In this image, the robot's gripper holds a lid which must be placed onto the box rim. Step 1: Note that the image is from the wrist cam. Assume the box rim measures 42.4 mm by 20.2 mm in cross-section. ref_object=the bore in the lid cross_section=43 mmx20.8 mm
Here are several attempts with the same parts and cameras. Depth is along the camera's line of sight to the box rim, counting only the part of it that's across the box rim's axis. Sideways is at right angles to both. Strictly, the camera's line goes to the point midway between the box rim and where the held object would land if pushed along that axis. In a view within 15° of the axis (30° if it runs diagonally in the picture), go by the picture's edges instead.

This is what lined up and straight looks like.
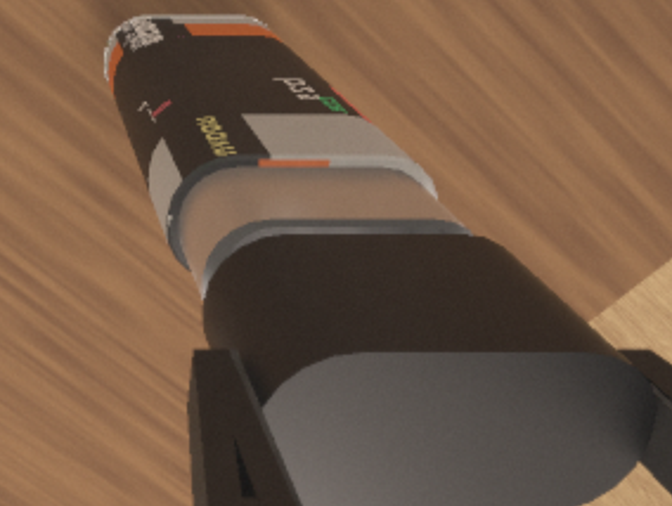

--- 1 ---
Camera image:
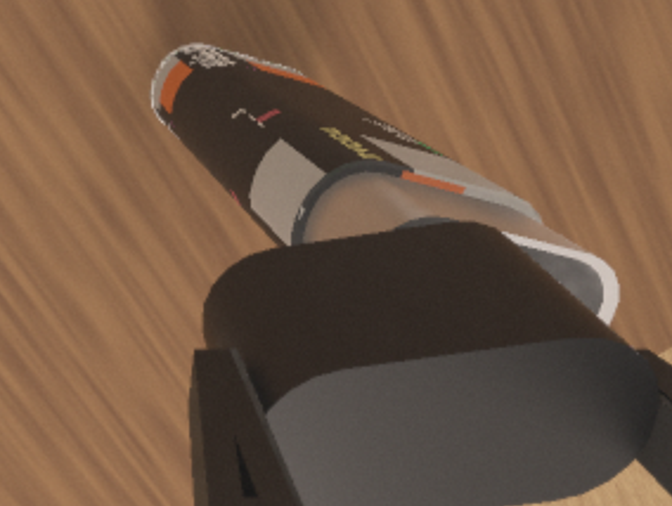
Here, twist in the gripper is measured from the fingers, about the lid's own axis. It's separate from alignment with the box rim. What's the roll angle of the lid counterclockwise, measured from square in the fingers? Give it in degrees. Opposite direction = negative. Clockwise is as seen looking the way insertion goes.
10

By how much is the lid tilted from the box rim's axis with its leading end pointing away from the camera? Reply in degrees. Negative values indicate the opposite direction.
1

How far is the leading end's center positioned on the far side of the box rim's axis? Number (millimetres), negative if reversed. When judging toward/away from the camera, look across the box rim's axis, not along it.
-18.0

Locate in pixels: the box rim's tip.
(489, 296)

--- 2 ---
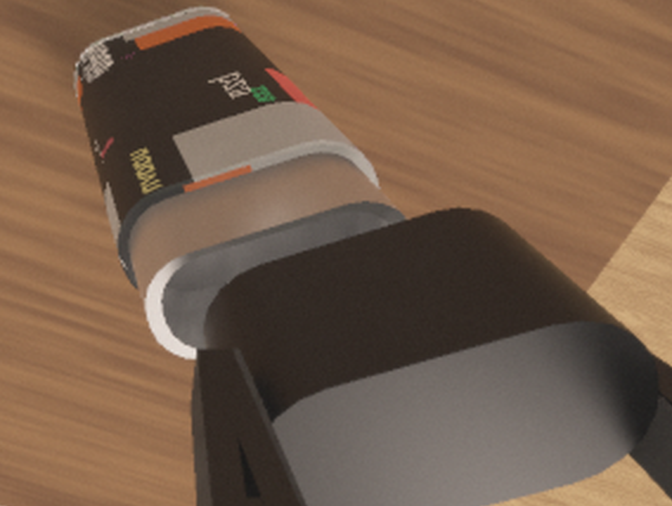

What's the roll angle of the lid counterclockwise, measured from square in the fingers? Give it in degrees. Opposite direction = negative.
20

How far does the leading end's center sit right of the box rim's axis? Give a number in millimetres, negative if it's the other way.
8.2

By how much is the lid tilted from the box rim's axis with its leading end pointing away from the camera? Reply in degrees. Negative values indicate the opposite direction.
0

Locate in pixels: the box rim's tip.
(280, 283)

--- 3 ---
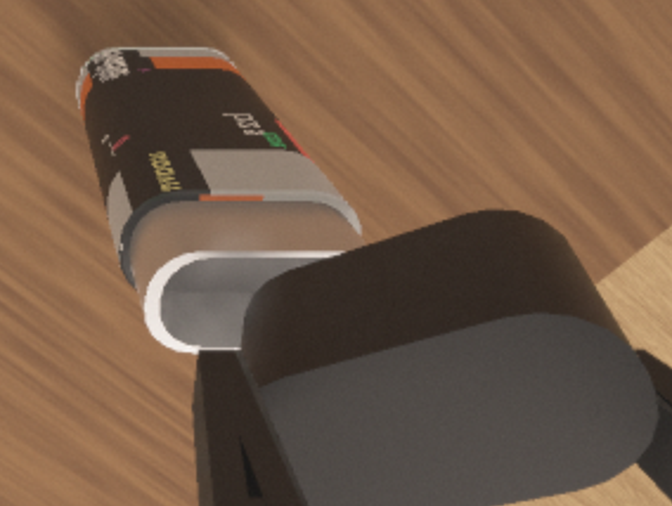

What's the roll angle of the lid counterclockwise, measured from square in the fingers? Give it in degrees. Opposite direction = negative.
29

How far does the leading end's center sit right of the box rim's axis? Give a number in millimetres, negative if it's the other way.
16.6

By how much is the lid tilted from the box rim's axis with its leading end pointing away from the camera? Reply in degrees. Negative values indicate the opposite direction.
12

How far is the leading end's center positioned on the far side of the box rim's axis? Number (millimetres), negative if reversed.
-3.4

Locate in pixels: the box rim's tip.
(268, 303)

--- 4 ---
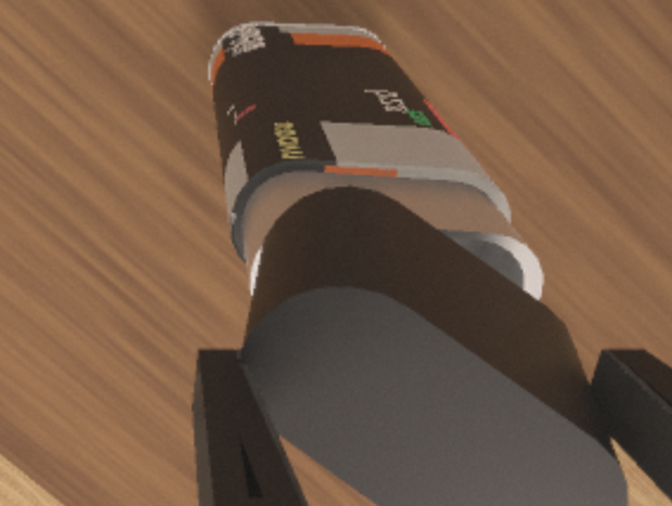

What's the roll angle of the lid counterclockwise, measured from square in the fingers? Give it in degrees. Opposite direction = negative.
-31

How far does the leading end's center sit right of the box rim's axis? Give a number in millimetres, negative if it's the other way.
1.1

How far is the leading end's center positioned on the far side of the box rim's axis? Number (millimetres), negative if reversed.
-2.0

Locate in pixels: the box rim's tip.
(392, 285)

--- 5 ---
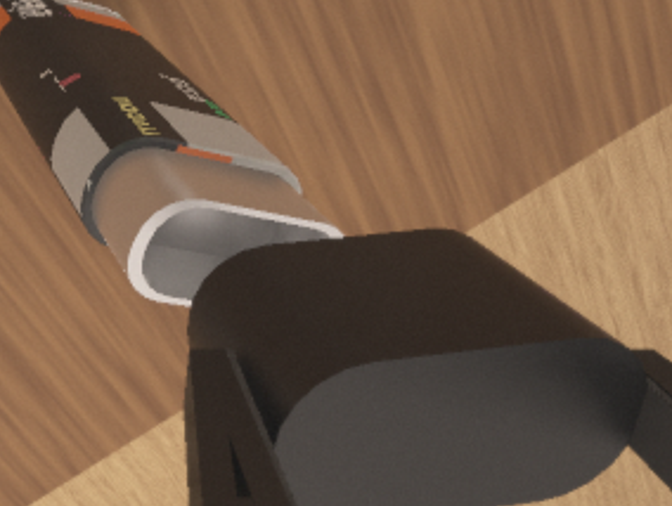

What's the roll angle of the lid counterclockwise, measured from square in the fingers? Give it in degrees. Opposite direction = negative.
2

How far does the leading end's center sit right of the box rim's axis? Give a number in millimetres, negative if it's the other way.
6.6

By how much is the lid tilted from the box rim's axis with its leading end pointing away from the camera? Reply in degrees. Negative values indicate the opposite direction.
7

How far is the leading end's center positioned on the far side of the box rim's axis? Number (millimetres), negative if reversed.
-5.0

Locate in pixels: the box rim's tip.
(242, 262)

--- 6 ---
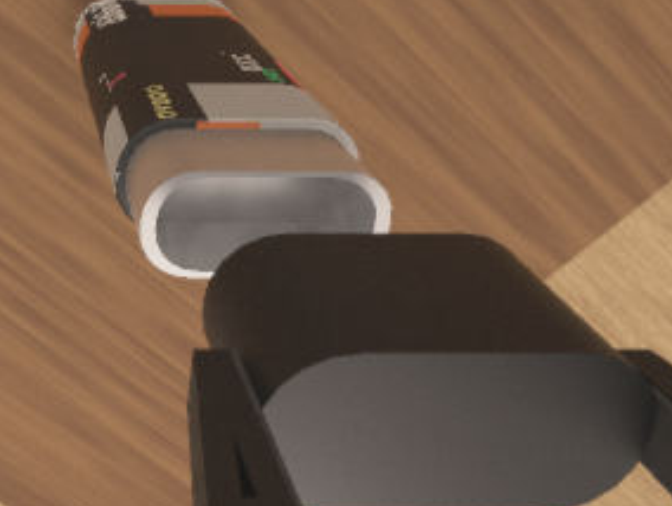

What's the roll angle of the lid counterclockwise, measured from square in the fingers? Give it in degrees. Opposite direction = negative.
0

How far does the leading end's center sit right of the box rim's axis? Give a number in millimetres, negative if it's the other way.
5.8

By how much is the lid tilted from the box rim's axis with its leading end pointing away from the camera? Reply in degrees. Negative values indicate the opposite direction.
0

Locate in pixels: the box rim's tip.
(265, 225)
